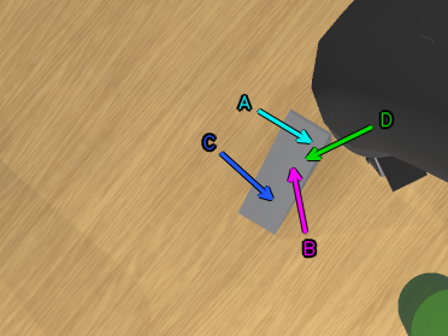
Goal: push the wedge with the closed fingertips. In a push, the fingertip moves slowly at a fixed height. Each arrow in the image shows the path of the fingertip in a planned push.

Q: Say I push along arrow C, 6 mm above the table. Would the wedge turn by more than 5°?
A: Yes.
